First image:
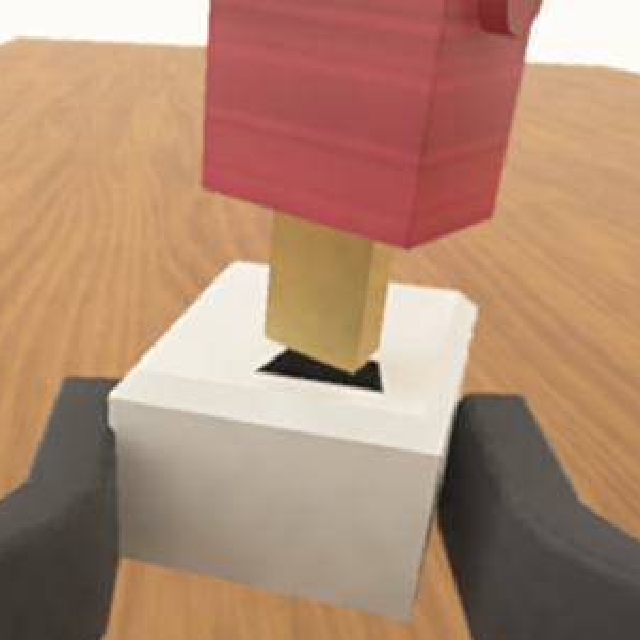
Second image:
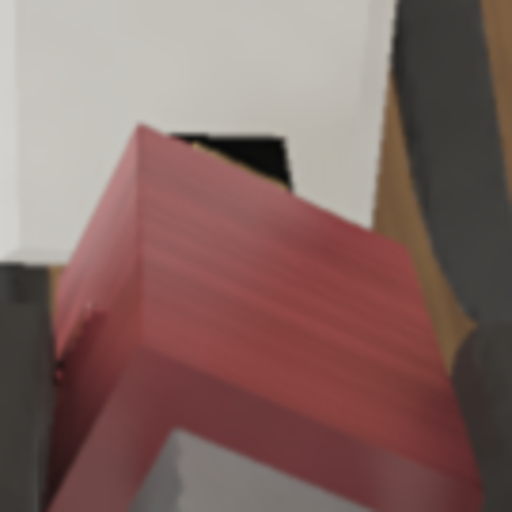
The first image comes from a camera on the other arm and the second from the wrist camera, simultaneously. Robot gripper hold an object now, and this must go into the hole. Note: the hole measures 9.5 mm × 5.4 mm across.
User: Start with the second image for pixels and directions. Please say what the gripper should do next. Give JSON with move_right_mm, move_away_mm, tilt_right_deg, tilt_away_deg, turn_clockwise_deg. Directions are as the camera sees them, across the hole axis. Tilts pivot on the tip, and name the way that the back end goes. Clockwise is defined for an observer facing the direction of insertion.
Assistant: {"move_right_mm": 0.1, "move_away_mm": -0.4, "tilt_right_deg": -1, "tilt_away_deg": 0, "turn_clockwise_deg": -24}
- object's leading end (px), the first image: (325, 347)
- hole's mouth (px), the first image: (325, 367)
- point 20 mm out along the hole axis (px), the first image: (356, 70)
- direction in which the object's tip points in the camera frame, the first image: [-0.05, 0.83, 0.56]
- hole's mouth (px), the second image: (224, 176)
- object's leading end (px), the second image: (224, 194)
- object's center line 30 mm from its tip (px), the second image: (252, 447)
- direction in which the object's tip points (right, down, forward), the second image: [0.00, -0.56, 0.83]
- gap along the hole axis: 1.8 mm
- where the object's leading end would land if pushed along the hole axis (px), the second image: (223, 183)
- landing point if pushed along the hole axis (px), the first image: (323, 369)
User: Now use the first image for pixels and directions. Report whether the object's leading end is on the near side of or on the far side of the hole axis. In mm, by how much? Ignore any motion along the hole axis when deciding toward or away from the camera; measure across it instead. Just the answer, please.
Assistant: near side, 0.4 mm
